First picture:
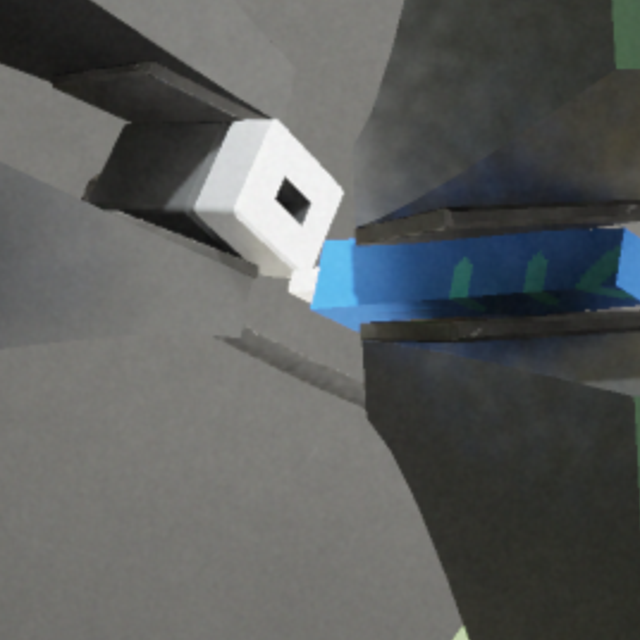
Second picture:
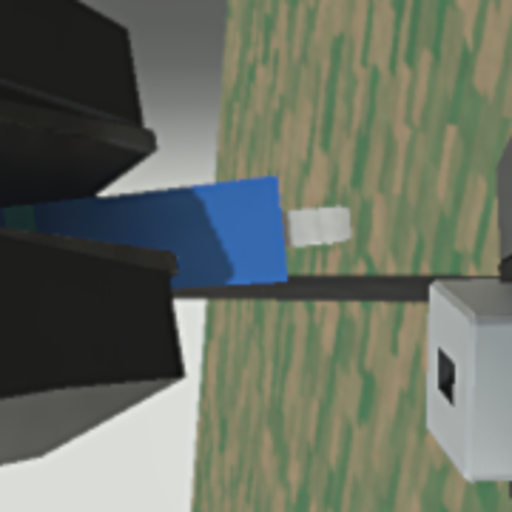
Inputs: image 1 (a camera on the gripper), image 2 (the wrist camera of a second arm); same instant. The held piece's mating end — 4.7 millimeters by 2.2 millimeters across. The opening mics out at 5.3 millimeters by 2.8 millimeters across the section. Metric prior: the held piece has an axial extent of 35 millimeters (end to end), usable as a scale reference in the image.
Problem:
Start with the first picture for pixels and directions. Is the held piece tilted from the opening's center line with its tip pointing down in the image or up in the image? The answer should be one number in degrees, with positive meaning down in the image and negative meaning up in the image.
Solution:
+6.8
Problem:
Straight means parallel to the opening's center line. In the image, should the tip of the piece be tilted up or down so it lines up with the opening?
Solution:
up
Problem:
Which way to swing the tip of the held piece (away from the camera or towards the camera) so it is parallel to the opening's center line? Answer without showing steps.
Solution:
towards
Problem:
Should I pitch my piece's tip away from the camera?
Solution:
No.
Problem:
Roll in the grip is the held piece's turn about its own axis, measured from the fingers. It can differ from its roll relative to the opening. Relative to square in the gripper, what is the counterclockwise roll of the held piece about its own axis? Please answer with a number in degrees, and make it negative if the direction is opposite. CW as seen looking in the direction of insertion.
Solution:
-21.0
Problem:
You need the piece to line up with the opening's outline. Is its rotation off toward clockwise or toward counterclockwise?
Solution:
It's off toward counterclockwise.
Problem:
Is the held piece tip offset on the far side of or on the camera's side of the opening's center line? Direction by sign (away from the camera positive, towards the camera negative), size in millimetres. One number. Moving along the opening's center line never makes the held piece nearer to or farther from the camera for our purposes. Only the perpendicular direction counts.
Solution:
-7
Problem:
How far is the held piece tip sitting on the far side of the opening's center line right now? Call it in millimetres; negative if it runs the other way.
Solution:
-7
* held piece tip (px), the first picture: (304, 289)
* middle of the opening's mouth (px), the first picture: (293, 201)
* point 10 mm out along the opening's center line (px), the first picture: (371, 203)
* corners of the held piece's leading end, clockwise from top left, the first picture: (292, 273), (320, 287), (316, 305), (288, 291)
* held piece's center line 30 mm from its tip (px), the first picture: (575, 270)
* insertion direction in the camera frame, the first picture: [-0.73, -0.08, 0.68]
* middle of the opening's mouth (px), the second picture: (446, 376)
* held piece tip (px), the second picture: (341, 224)
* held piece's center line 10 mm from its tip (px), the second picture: (194, 237)
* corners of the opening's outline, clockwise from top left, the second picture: (438, 348), (454, 365), (453, 405), (437, 387)
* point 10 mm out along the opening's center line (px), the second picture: (304, 380)
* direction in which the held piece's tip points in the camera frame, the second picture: [0.96, -0.12, 0.25]
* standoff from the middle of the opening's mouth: 8 mm
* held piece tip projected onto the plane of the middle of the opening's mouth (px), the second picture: (455, 223)
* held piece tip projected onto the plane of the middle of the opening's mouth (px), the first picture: (244, 284)
